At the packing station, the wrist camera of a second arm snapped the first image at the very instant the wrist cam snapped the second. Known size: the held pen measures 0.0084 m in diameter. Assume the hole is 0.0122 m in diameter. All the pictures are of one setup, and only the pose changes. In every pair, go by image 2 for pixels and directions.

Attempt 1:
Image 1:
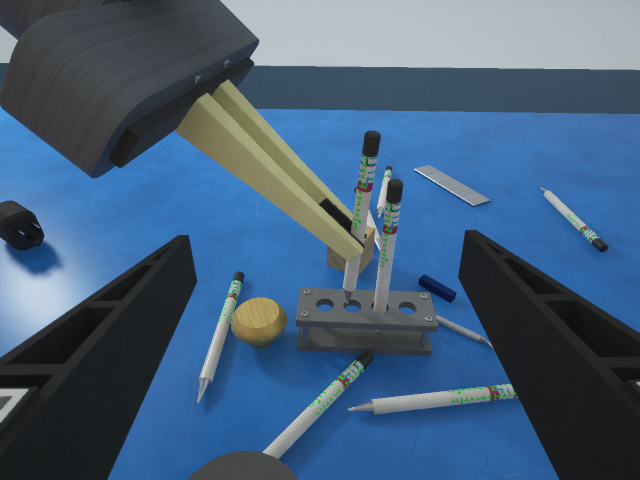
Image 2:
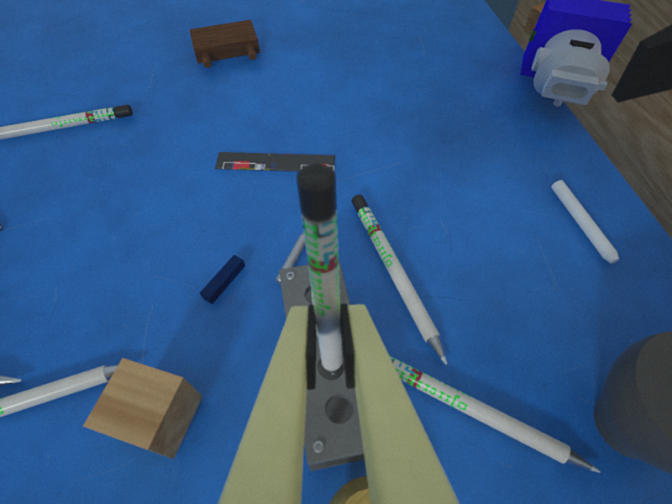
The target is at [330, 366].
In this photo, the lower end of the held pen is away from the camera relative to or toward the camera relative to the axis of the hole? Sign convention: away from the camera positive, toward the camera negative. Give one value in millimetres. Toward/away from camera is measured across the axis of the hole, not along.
-4
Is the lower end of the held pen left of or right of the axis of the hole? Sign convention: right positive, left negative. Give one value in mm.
+1
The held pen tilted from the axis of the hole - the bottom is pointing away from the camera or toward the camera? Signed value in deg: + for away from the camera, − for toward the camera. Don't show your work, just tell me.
-4
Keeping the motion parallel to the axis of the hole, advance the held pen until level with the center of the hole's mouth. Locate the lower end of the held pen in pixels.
[332, 375]

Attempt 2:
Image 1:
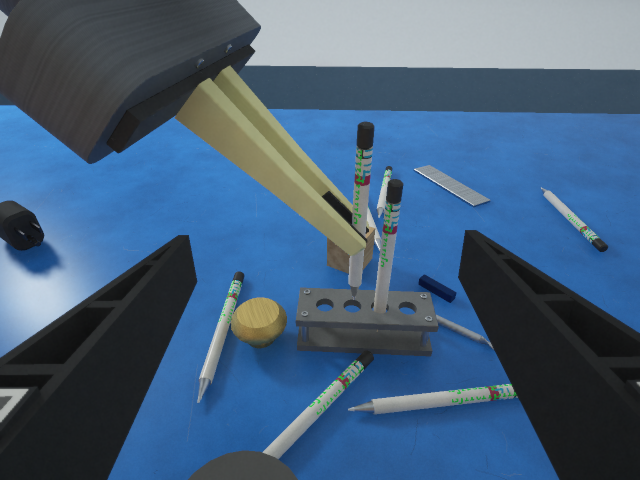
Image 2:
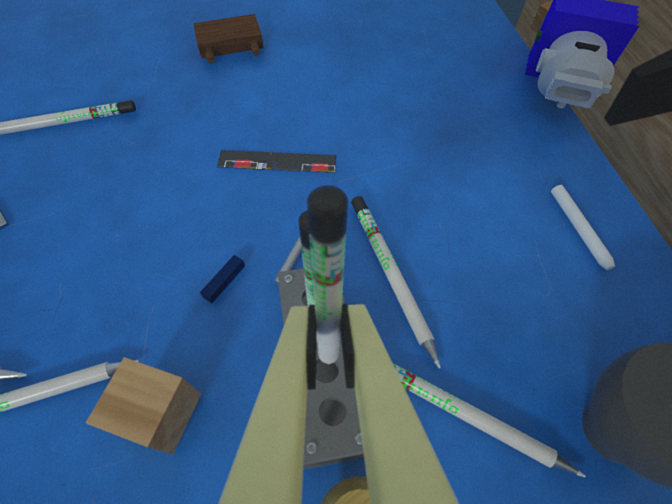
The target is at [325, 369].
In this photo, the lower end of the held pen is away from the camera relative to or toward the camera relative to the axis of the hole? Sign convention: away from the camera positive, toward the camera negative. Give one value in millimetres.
+1
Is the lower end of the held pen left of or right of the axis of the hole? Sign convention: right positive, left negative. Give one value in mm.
+1
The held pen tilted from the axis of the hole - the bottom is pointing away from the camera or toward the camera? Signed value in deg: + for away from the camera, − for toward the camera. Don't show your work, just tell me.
0
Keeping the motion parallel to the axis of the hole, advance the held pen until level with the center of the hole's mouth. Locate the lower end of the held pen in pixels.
[328, 368]

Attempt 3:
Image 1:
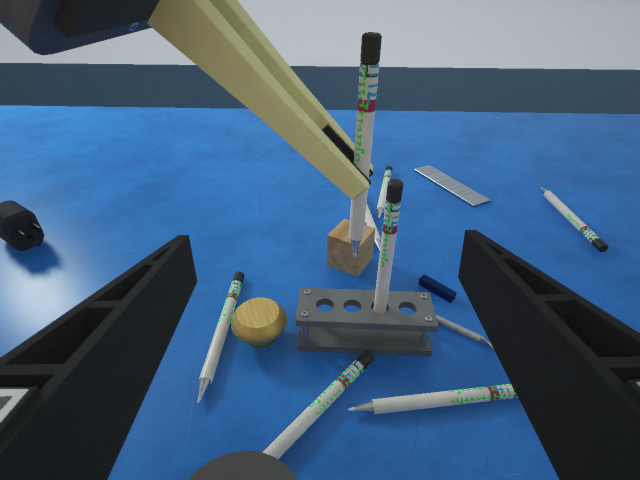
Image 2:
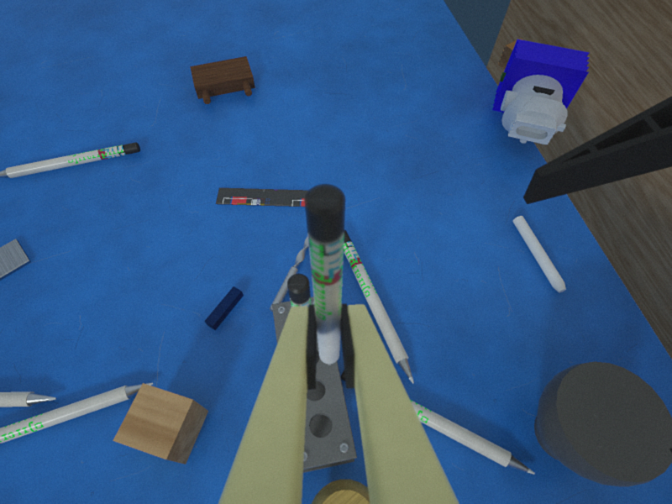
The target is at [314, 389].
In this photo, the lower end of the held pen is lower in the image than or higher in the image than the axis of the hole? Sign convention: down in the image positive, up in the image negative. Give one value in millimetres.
0
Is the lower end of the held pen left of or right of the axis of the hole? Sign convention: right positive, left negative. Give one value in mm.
+8
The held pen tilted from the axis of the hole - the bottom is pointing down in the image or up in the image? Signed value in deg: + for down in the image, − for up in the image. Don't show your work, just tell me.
0
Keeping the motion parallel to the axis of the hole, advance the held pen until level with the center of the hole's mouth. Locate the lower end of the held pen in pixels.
[329, 388]

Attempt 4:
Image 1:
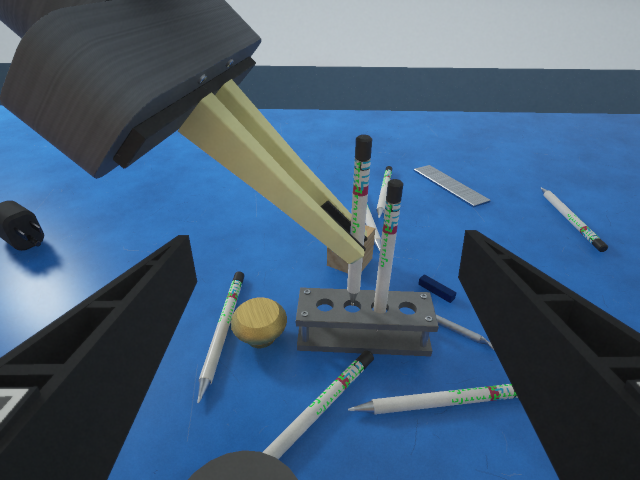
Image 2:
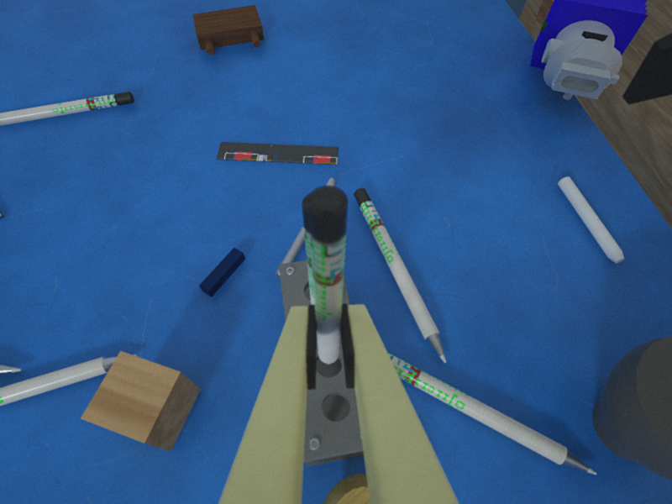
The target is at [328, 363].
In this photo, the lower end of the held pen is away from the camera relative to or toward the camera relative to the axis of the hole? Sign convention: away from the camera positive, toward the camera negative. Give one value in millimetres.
0
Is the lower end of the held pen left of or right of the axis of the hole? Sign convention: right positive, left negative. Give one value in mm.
0
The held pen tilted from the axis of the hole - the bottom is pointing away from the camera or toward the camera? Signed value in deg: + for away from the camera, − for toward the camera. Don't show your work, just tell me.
0
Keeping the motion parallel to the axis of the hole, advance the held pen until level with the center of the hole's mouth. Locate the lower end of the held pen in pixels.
[328, 363]

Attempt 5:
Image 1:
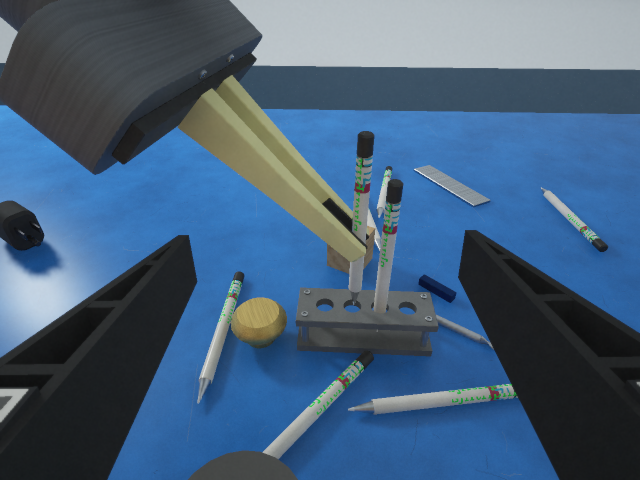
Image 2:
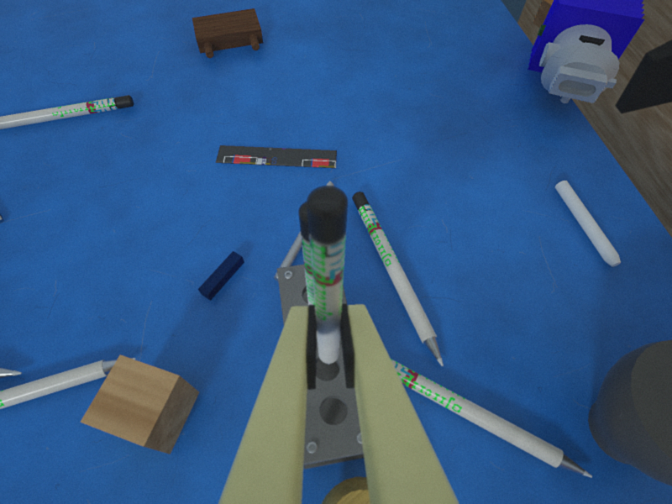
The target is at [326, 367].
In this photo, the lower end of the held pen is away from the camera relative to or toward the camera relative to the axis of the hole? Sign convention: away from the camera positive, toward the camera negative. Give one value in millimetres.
+1
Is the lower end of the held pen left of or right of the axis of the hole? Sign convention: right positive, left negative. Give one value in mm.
+1
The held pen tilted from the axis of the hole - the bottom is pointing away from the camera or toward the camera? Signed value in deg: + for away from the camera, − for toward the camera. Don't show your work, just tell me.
0
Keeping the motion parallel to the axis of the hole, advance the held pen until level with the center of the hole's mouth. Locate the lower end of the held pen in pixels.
[328, 365]
